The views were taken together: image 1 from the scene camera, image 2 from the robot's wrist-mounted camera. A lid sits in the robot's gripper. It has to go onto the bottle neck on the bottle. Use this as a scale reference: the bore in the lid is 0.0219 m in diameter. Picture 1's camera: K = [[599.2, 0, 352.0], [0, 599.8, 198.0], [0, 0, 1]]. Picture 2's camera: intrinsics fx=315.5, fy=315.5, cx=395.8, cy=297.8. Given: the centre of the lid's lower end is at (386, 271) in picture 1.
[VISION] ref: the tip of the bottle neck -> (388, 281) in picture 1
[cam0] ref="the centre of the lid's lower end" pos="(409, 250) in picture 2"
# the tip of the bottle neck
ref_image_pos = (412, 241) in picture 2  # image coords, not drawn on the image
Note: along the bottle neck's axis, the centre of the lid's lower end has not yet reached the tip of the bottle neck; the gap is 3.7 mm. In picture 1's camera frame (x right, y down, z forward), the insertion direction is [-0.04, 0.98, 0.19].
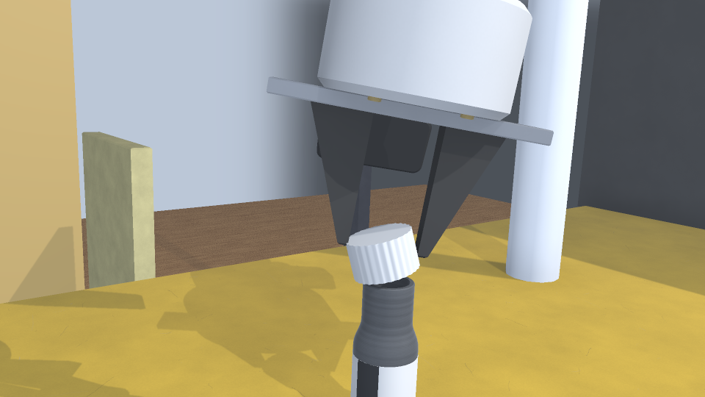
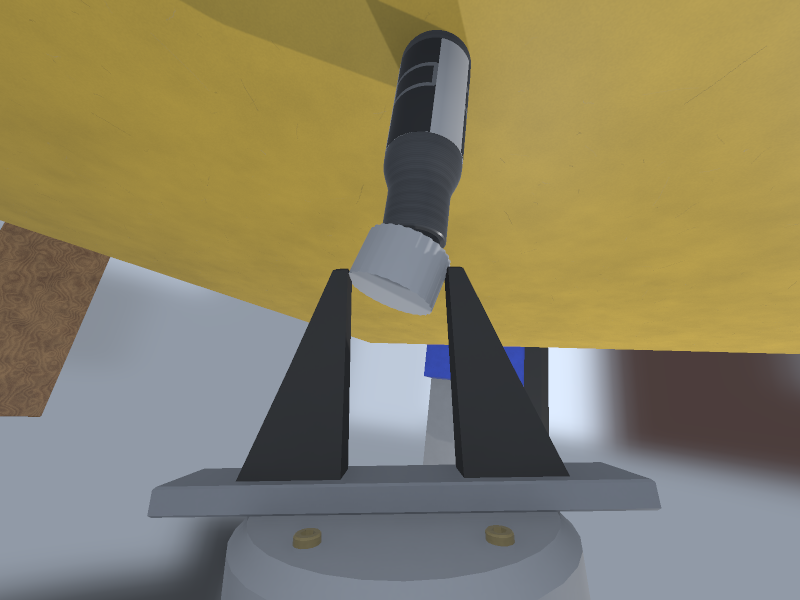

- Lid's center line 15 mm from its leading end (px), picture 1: (378, 236)
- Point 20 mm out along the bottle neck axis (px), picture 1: (391, 233)
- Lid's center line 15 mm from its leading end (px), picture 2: (390, 292)
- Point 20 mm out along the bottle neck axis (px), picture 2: (405, 301)
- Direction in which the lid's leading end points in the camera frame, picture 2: [0.39, -0.88, 0.27]
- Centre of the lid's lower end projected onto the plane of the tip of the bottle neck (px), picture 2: (410, 239)
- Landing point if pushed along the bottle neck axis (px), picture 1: (386, 279)
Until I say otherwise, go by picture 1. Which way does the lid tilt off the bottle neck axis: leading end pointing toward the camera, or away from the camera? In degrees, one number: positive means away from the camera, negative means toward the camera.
2
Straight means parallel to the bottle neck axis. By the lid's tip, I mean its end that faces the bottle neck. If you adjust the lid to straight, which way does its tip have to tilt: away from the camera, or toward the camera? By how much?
Toward the camera, 2 degrees
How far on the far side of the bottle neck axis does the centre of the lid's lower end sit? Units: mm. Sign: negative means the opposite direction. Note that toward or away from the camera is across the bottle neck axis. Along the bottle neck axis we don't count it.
1
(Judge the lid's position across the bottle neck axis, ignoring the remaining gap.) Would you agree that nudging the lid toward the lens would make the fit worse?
No
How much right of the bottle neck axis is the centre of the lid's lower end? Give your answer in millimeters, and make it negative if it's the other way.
-1
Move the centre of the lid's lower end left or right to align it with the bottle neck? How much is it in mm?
Right, 1 mm
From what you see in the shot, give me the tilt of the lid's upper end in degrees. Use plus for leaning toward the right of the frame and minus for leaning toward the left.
-15°
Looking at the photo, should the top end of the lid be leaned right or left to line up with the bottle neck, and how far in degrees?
Right, 15°
